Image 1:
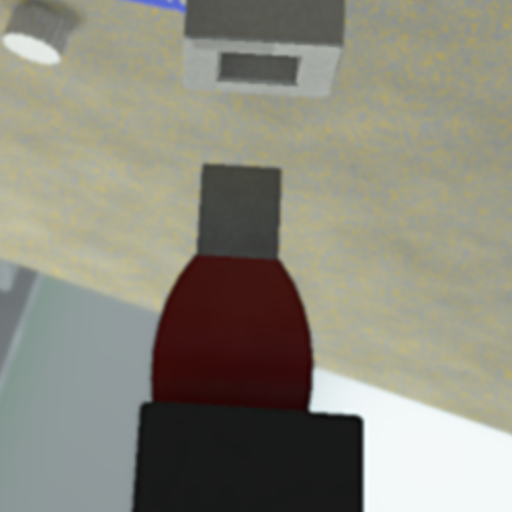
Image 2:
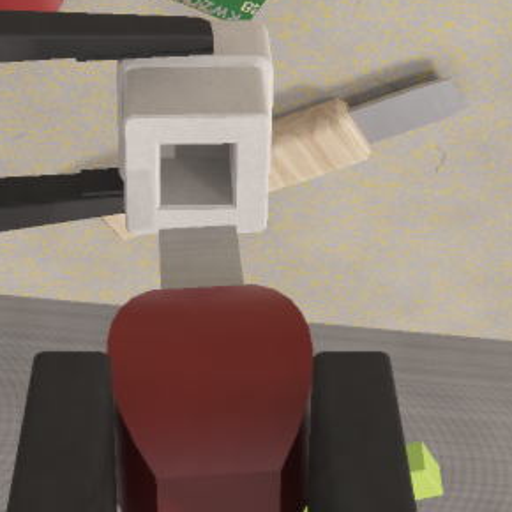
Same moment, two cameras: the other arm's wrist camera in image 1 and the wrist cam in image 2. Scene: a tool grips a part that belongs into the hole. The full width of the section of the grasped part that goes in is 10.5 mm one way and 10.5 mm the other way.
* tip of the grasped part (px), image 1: (241, 174)
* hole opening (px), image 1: (259, 69)
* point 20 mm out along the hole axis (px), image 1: (253, 211)
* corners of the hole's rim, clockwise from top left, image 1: (221, 53), (302, 58), (295, 85), (219, 80)
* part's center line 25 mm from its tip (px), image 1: (231, 368)
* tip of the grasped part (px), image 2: (197, 256)
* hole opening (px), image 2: (196, 176)
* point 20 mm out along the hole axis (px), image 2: (199, 270)
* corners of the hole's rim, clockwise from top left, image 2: (158, 146), (234, 145), (233, 206), (159, 207)
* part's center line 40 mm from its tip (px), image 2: (219, 509)
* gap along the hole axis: 15 mm
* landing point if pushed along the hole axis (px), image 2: (196, 187)
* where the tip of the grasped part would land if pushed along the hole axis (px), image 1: (246, 68)

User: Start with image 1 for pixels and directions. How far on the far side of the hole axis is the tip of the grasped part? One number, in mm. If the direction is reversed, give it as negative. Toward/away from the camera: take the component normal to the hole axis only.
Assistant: 0

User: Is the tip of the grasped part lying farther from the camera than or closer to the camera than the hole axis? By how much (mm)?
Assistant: 0 mm

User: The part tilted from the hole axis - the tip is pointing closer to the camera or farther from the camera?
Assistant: closer

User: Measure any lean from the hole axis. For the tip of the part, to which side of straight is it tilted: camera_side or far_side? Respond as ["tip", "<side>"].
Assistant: ["tip", "camera_side"]

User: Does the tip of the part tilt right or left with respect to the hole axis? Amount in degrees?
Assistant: 0°

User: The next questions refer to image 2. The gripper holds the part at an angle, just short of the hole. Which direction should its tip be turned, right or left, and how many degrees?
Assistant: Right, 2 degrees

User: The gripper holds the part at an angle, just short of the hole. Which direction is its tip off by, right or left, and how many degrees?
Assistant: Left, 2 degrees
